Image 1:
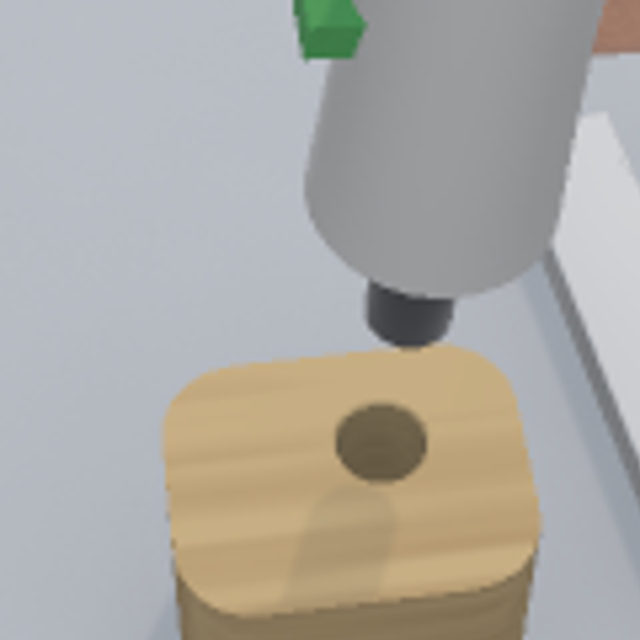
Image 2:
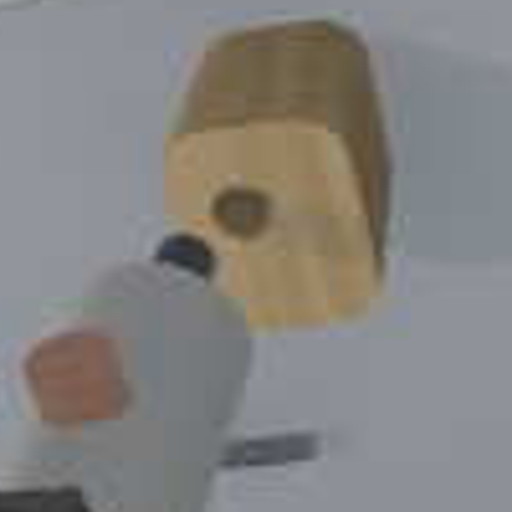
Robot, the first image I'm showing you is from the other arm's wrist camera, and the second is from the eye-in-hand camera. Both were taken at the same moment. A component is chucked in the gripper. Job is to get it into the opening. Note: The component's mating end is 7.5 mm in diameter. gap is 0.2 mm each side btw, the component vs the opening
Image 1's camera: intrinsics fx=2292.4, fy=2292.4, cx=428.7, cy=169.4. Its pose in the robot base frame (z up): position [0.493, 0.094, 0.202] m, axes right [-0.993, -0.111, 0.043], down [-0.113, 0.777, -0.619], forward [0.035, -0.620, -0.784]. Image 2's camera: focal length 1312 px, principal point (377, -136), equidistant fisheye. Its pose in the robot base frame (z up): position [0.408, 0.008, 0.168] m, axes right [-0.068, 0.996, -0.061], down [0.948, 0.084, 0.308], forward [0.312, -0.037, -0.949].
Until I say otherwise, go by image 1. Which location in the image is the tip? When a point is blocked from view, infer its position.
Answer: (407, 313)

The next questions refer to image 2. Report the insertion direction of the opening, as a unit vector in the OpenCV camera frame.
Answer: [0.06, -0.31, 0.95]

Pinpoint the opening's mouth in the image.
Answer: (243, 214)

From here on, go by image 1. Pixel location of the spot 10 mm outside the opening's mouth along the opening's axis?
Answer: (384, 379)

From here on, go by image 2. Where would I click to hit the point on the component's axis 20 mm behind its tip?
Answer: (154, 353)

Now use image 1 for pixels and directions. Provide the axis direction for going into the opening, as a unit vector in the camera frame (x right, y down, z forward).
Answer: [-0.04, 0.62, 0.78]

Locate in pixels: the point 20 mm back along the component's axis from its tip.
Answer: (436, 172)

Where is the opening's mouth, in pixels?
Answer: (381, 441)

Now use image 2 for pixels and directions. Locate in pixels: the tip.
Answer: (186, 259)

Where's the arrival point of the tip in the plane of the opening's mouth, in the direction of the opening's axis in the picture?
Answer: (205, 201)

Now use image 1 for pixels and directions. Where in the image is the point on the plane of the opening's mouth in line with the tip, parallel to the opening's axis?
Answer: (402, 396)

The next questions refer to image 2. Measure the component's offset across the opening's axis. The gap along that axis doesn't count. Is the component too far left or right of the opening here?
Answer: left

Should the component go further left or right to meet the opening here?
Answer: right

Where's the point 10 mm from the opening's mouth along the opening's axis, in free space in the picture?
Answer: (231, 258)
